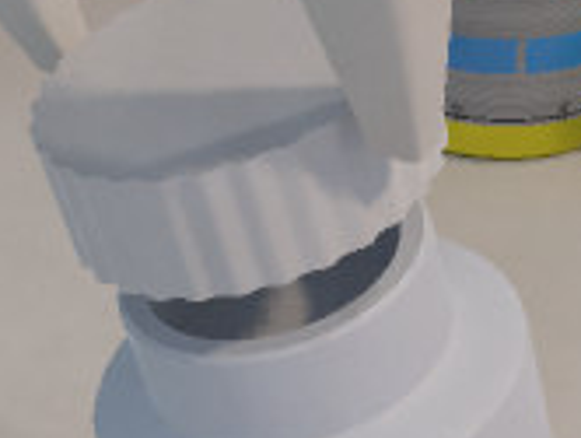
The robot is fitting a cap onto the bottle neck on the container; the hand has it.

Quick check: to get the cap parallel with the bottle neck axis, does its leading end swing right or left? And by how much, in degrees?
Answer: 1° left

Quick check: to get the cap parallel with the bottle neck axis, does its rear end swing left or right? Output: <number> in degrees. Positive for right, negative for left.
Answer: 1

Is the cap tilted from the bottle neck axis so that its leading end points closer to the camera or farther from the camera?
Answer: Closer

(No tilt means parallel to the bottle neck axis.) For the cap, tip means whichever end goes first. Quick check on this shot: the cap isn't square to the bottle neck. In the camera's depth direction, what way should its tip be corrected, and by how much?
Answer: Away from the camera, 3°
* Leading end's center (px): (256, 181)
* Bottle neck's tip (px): (270, 254)
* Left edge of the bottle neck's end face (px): (123, 301)
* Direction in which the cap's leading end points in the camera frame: [0.33, 0.71, 0.62]
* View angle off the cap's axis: 60°
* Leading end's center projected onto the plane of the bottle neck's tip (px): (276, 247)
